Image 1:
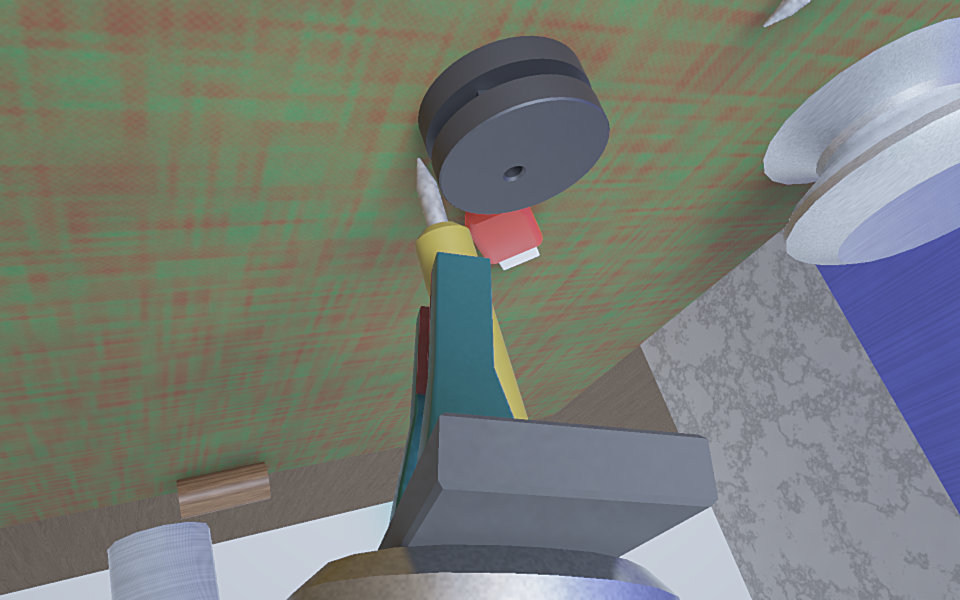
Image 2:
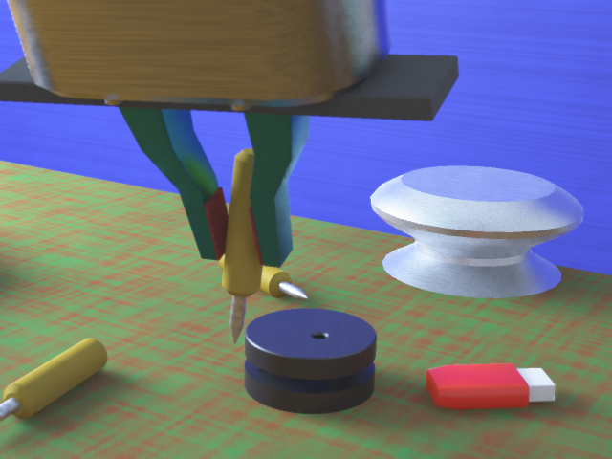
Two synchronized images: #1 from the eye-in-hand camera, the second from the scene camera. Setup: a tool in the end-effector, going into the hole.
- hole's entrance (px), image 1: [514, 173]
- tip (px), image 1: [418, 158]
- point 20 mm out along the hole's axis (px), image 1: [543, 246]
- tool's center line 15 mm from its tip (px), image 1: [438, 226]
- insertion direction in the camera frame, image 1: [-0.30, -0.87, 0.40]
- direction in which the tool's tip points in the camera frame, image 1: [-0.28, -0.91, 0.30]
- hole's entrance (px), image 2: [319, 335]
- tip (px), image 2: [234, 343]
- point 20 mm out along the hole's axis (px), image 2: [321, 273]
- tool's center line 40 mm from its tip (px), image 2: [249, 210]
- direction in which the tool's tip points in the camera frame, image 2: [-0.12, 0.94, 0.32]
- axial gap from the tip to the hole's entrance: 4.7 mm
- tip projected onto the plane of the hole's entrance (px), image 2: [234, 358]
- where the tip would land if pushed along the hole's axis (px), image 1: [412, 140]

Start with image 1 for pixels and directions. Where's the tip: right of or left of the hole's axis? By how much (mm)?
left, 17.9 mm

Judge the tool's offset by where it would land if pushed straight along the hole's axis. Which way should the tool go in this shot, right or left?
It should go right.

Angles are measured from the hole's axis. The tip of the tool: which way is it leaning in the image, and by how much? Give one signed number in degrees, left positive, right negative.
-2°

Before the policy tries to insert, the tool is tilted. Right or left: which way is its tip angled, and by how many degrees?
Right, 2 degrees

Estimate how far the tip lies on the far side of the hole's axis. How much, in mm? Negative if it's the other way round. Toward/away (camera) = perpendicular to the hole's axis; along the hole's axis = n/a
-25.2

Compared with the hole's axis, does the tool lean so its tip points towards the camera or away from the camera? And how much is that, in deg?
towards, 6°

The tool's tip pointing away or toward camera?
toward
